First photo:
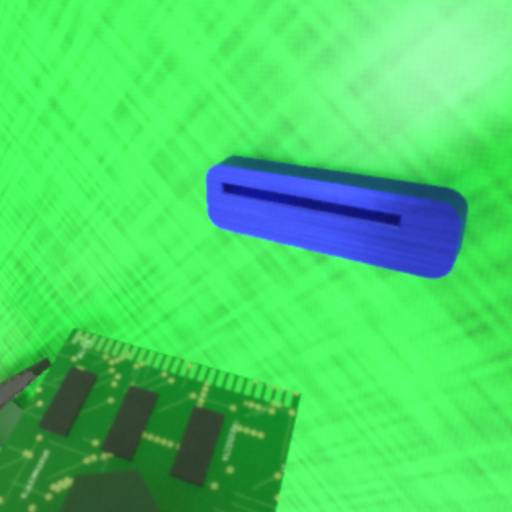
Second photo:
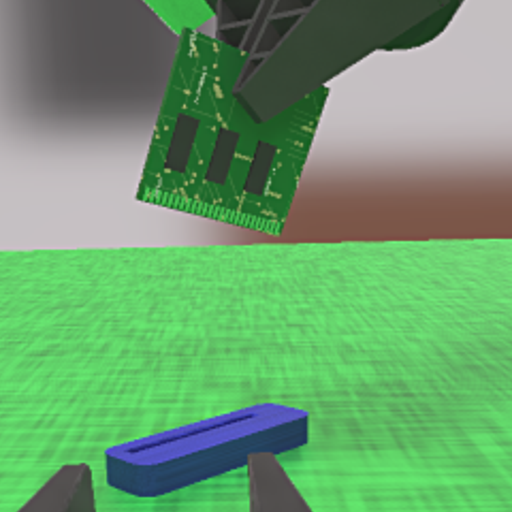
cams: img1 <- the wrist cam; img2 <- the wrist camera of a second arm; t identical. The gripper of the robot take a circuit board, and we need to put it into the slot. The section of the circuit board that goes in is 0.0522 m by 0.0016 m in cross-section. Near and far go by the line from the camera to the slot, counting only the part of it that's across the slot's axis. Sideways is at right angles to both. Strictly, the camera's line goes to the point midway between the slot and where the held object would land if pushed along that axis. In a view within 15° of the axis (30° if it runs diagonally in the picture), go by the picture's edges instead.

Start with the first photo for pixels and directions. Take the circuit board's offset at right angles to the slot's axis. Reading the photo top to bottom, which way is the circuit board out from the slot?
Toward the bottom
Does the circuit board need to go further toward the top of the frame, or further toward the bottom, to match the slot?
Further toward the top
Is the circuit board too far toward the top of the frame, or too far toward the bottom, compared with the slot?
Too far toward the bottom
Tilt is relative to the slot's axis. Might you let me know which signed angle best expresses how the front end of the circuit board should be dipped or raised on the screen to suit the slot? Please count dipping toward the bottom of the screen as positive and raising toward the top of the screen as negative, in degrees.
+19°
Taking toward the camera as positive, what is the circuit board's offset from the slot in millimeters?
-8.2 mm
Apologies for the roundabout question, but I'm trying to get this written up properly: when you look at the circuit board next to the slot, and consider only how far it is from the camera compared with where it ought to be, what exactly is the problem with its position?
It's too far from the camera
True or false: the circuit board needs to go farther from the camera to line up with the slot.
False
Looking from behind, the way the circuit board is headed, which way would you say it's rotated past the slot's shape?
Clockwise.
